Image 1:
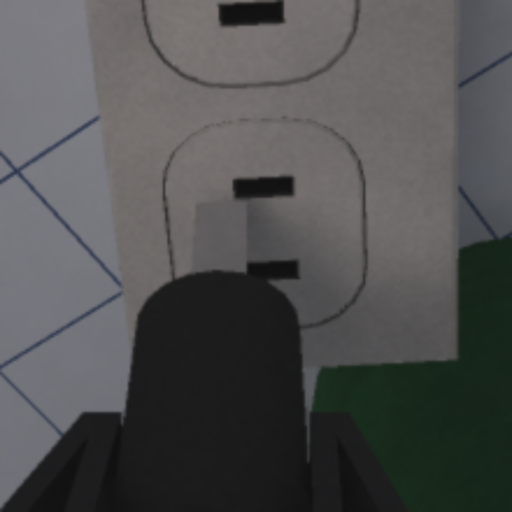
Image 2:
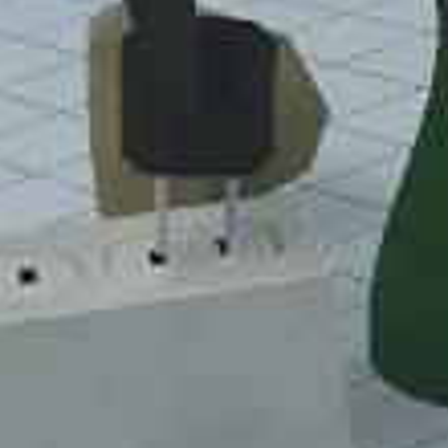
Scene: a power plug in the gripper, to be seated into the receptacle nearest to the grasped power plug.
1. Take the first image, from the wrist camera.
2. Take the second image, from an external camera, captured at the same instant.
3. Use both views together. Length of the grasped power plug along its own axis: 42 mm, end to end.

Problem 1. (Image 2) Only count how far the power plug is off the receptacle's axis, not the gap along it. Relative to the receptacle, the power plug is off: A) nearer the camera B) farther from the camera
A
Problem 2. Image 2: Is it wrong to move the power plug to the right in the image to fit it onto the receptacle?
Yes
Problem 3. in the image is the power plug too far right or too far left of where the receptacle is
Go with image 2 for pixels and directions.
too far right
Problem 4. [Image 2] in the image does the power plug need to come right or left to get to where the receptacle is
left
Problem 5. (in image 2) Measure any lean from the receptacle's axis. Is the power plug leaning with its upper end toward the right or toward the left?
Its upper end is leaning toward the right.
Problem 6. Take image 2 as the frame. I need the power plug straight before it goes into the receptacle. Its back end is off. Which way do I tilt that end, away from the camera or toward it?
Toward the camera.
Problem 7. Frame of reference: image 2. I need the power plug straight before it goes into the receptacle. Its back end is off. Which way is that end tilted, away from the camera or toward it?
Away from the camera.
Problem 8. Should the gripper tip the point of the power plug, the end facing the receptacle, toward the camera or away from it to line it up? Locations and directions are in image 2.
Away from it
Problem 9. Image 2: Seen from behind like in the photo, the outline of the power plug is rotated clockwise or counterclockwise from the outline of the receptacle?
clockwise
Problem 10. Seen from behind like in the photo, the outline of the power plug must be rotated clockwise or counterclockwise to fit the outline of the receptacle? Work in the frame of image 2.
counterclockwise
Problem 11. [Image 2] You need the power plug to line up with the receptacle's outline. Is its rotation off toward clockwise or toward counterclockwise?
It's off toward clockwise.
